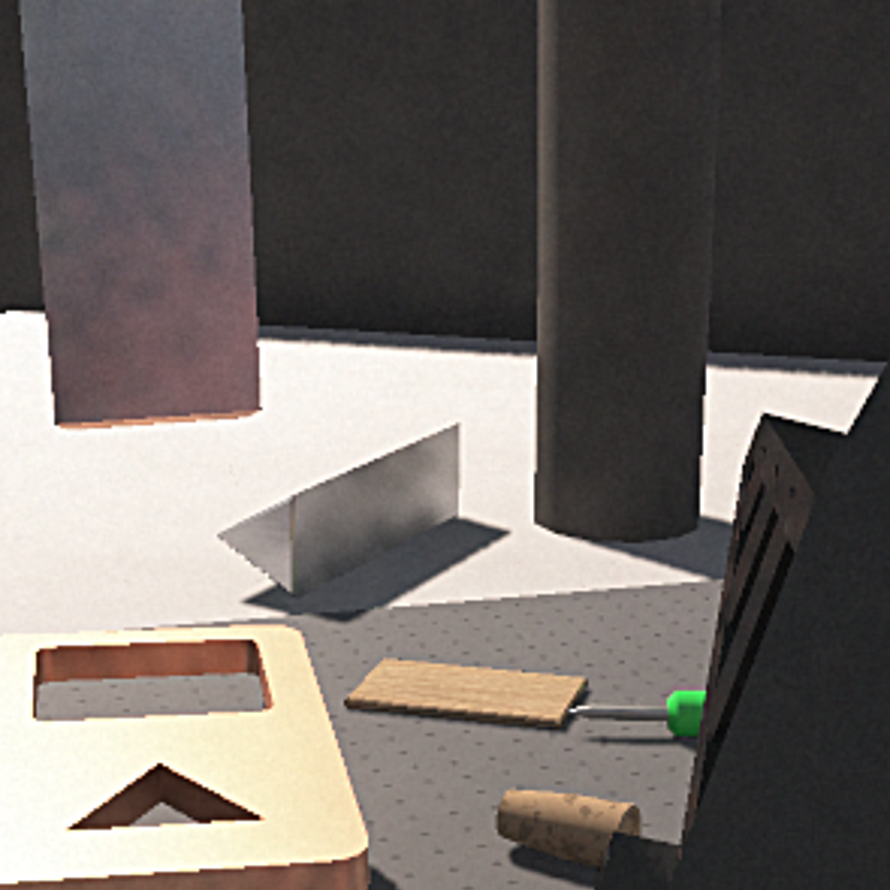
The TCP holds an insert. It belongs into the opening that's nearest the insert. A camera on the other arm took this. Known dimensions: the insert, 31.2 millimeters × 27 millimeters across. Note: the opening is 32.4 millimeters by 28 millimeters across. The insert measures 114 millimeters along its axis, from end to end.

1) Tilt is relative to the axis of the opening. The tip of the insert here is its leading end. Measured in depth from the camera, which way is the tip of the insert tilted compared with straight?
Toward the camera
